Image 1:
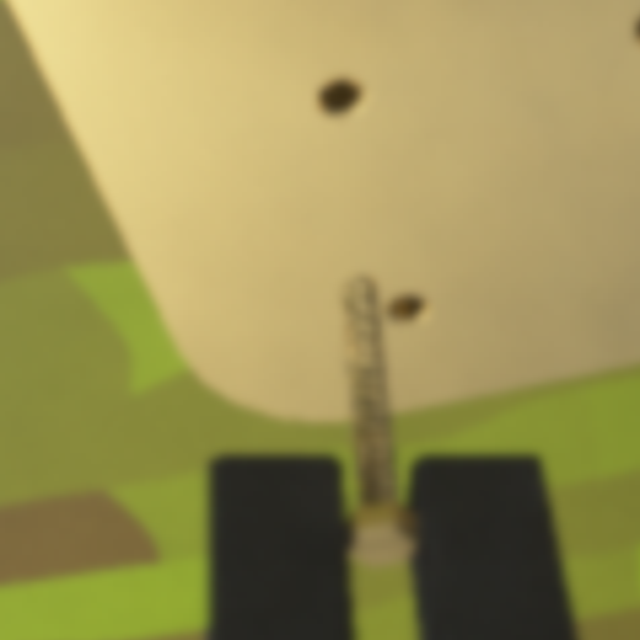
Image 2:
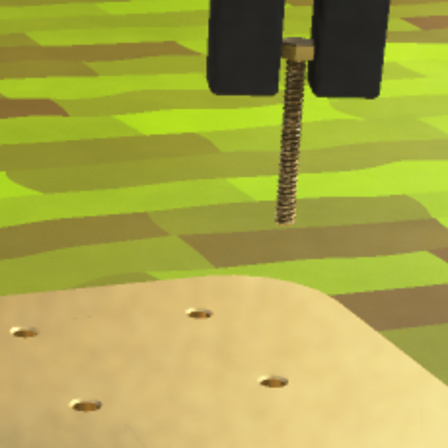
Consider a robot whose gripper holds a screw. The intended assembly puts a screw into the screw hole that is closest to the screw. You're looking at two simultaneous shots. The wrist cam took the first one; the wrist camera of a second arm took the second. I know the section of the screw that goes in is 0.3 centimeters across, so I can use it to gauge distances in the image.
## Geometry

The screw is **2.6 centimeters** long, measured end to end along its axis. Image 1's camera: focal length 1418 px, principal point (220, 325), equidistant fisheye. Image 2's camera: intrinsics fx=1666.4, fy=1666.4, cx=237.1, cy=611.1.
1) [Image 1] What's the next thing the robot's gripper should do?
It's lined up and straight, so guide it straight in.
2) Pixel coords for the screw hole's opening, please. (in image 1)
(341, 98)
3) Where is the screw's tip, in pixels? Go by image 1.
(359, 286)
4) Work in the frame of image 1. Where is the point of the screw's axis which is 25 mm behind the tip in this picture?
(381, 539)
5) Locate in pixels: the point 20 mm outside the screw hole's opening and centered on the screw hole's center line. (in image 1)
(357, 243)
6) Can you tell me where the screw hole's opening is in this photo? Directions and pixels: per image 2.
(273, 381)
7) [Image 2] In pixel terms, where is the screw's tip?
(284, 223)
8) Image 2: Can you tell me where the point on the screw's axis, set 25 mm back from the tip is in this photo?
(297, 46)
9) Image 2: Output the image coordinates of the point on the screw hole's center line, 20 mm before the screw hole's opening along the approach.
(281, 255)
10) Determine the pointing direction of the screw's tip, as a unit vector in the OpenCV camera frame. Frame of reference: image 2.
[-0.06, 0.85, 0.52]
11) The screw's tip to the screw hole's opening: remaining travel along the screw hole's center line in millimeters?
24.7 mm
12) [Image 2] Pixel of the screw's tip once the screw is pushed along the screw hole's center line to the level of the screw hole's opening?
(273, 380)
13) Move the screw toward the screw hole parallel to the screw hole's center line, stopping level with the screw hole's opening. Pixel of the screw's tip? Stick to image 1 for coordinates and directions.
(340, 101)
